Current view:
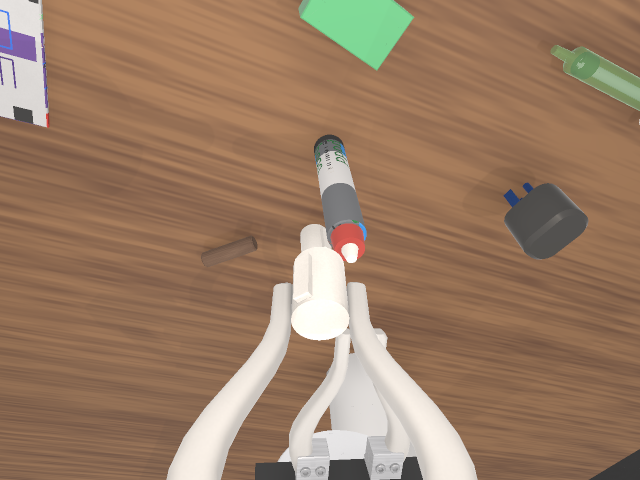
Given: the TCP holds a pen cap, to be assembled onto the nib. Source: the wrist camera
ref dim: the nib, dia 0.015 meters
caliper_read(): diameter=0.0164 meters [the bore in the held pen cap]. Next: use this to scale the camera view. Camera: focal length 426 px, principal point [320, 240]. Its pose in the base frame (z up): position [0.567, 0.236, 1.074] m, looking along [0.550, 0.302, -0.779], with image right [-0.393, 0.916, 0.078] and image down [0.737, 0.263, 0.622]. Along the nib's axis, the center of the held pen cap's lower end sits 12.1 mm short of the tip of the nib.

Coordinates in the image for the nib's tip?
[351, 259]

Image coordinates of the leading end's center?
[318, 266]

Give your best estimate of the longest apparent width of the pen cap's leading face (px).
50 px

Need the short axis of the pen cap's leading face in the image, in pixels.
39 px

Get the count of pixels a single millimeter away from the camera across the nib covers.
1.8

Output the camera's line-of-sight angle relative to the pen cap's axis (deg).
39°

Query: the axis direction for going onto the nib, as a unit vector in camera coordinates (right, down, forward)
[-0.08, -0.62, 0.78]

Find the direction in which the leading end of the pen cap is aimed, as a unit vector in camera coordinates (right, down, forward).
[-0.02, -0.58, 0.81]

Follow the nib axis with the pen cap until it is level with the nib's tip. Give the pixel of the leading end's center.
[316, 246]

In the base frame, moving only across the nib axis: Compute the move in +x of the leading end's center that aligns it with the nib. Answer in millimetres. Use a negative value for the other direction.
1

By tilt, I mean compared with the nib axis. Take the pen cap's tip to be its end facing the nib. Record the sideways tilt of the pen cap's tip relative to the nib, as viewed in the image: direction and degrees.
Right, 3°

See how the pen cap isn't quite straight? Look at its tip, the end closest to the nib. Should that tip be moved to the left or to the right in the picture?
Left

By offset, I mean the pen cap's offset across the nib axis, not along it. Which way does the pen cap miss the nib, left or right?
left

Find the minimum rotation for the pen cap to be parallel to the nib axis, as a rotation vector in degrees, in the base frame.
[-4, 1, 0]

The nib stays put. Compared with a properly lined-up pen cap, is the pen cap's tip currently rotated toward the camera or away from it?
The tip is rotated 3° away from the camera.

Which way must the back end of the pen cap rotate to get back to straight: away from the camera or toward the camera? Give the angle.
Away from the camera, 3°

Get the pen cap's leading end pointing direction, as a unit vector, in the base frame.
[0.02, 0.07, -1.00]

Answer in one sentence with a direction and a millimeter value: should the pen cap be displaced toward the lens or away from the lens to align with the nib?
It should be displaced 10 mm away from the lens.

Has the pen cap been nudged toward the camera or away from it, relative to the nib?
Toward it

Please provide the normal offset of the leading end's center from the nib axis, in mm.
17 mm
